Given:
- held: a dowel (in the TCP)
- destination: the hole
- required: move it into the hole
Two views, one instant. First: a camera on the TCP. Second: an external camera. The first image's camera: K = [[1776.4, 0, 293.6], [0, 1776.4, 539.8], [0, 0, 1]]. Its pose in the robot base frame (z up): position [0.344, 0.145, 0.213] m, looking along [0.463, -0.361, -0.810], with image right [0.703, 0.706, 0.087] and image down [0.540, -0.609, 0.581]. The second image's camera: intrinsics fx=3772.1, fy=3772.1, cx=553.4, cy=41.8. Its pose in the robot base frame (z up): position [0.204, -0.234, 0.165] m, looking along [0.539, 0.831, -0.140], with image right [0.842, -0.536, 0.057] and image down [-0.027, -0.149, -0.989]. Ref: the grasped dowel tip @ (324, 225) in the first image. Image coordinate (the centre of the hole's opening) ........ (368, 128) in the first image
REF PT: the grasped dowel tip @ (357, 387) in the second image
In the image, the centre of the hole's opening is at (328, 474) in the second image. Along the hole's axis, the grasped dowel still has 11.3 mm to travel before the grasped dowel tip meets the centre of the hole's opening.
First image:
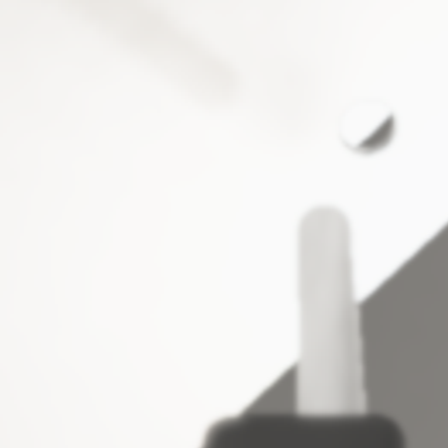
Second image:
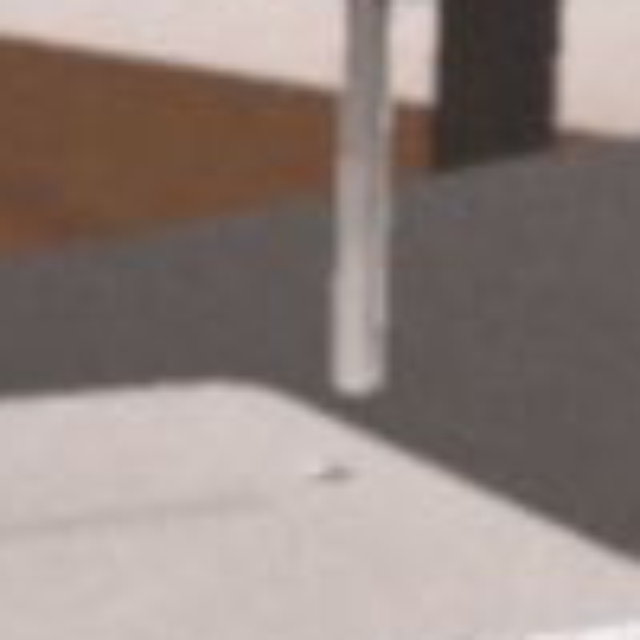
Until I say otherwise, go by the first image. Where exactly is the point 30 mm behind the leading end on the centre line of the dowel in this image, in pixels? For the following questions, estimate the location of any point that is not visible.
(330, 403)
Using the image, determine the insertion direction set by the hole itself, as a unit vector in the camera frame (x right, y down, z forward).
[-0.09, -0.58, 0.81]
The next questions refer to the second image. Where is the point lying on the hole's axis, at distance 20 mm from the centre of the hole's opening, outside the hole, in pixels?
(337, 294)
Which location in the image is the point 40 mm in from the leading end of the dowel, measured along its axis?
(368, 23)
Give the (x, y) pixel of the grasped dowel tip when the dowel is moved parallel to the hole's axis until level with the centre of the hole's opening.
(352, 489)
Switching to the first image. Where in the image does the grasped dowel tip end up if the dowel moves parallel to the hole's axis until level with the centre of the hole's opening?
(312, 171)
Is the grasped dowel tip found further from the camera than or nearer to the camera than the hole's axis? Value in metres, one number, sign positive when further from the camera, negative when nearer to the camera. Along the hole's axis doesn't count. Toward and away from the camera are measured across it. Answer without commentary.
0.0026
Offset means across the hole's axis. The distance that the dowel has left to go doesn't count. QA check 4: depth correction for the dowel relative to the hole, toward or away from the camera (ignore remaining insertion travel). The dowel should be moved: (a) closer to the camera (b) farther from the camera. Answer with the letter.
a
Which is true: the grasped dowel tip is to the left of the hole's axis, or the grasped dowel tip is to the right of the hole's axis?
Left
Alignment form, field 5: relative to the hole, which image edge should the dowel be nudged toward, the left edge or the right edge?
Right edge
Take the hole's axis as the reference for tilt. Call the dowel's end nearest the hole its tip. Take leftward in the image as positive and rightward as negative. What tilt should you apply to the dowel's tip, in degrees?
5°
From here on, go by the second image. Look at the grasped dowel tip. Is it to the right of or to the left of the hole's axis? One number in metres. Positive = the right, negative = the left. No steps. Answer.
0.0026
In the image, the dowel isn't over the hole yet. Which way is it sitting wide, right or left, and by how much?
Right, 2.6 mm
